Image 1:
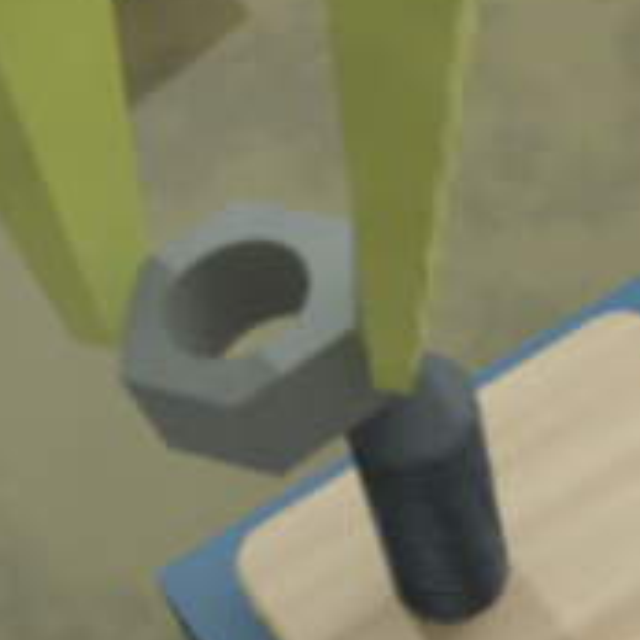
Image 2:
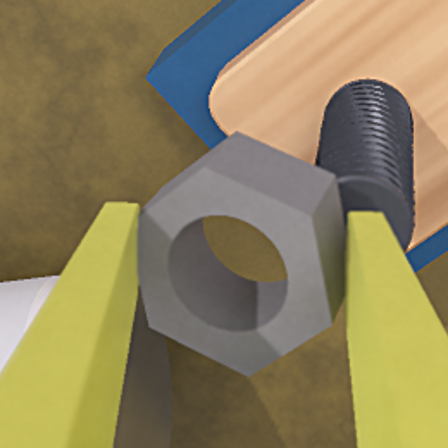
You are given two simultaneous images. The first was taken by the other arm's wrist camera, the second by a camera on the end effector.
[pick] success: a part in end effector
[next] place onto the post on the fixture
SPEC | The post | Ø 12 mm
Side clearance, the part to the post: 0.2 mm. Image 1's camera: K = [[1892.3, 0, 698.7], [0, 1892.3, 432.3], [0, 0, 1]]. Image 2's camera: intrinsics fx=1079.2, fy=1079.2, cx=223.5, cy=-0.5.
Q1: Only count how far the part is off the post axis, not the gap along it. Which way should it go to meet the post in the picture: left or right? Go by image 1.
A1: Right
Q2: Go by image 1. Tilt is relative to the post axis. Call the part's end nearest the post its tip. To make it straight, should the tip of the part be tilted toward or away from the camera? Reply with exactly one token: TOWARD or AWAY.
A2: AWAY
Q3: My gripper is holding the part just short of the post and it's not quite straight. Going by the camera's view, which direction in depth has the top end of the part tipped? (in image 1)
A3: Away from the camera
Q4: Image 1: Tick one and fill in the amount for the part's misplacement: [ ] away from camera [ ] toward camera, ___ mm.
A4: Away from camera, 4.5 mm
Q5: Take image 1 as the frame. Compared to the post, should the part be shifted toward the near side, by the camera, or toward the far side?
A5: Toward the near side, 4.5 mm.
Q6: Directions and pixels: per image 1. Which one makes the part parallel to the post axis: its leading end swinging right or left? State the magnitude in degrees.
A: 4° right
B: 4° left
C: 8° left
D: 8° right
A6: C
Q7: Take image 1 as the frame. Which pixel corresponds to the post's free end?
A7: (408, 403)
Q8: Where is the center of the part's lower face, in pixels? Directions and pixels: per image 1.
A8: (281, 373)
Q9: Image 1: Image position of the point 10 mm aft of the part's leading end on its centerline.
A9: (237, 299)
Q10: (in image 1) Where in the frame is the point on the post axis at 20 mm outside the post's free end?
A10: (372, 257)
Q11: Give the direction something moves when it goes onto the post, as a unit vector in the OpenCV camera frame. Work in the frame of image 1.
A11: [0.01, 0.54, 0.84]
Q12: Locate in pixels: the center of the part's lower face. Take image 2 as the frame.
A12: (257, 228)
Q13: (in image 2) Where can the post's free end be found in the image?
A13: (358, 226)
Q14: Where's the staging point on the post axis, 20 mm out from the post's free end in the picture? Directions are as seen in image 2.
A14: (349, 333)
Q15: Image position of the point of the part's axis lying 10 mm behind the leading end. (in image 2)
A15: (227, 273)
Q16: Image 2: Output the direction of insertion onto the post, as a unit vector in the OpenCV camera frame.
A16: [0.16, -0.28, 0.95]
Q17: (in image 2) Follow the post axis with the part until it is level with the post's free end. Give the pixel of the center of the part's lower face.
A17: (261, 216)
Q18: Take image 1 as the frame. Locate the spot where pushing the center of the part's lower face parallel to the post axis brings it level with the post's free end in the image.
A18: (287, 392)
